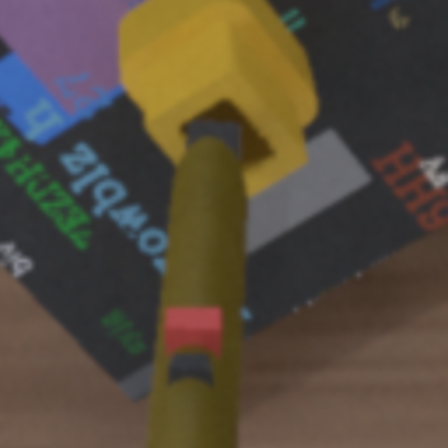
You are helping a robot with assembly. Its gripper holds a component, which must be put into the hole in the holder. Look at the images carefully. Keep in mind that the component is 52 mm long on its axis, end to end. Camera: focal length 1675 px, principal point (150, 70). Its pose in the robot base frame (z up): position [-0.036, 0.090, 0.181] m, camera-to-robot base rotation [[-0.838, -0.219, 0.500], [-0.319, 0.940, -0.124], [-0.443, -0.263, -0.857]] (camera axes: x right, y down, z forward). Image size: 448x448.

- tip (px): (214, 148)
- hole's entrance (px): (227, 143)
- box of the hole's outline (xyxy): [178, 98, 275, 186]
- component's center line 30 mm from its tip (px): (196, 393)
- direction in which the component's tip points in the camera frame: [0.08, -0.56, 0.82]
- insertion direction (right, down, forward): [-0.04, -0.50, 0.86]
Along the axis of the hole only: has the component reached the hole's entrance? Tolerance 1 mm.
yes
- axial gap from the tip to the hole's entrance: 0.6 mm
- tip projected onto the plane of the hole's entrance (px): (213, 145)
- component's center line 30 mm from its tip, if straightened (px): (244, 371)
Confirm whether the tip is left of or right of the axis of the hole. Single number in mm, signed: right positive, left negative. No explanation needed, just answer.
-1.3
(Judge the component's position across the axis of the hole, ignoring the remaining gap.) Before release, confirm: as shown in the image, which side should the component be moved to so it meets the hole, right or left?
Right
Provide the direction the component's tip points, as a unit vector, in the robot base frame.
[0.47, -0.65, -0.59]
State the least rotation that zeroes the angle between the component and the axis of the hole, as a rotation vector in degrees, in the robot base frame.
[3, -4, 6]
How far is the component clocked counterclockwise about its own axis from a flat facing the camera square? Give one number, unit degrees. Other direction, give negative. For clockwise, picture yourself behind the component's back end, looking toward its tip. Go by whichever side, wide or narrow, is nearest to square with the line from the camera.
4
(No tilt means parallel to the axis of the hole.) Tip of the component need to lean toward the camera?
No
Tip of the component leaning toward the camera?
Yes
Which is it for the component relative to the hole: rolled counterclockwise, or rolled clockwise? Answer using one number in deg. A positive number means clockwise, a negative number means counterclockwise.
34
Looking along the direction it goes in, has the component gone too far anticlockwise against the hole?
No
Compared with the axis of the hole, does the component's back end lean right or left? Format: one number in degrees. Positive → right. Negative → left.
-7
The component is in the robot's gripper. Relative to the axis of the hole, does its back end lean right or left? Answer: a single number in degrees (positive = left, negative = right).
7
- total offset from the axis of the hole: 1.3 mm
